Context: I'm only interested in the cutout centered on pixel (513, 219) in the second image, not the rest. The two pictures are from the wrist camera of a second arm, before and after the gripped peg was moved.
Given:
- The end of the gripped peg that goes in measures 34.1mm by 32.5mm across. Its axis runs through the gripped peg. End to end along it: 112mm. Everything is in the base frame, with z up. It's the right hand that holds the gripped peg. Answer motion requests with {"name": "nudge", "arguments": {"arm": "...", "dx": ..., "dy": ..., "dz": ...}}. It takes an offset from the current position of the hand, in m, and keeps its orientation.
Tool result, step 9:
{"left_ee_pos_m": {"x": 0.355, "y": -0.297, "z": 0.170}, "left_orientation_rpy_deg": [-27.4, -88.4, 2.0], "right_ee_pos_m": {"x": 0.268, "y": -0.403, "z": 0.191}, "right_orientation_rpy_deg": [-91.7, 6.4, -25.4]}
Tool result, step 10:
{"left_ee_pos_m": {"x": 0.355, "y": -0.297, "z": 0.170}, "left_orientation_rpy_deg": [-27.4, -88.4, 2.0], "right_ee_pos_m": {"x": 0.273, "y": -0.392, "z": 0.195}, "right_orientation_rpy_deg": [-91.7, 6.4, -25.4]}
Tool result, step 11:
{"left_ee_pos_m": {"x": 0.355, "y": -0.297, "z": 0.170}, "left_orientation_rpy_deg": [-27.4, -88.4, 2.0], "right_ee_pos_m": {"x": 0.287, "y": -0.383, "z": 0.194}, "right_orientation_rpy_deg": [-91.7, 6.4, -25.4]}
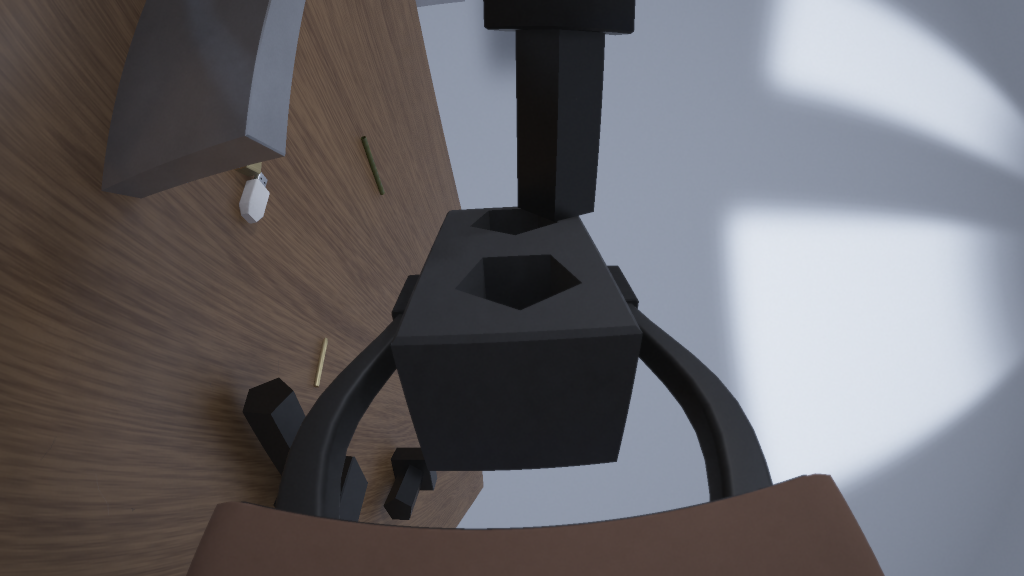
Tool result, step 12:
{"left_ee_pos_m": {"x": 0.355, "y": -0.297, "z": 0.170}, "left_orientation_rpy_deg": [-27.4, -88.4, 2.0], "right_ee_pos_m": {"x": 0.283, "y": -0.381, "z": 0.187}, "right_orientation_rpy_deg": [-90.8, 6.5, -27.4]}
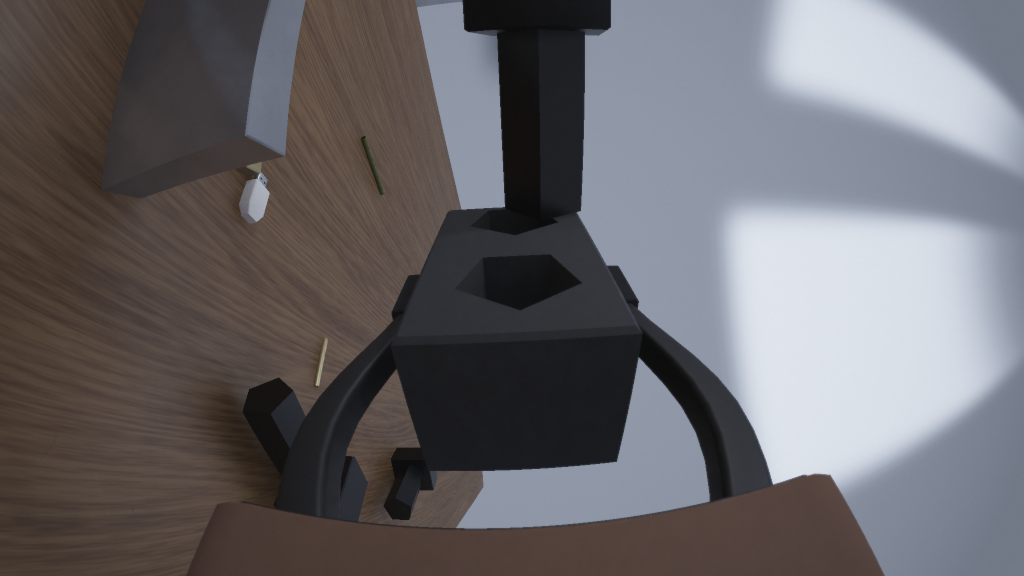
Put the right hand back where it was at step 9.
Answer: {"name": "nudge", "arguments": {"arm": "right", "dx": -0.015, "dy": -0.022, "dz": 0.004}}
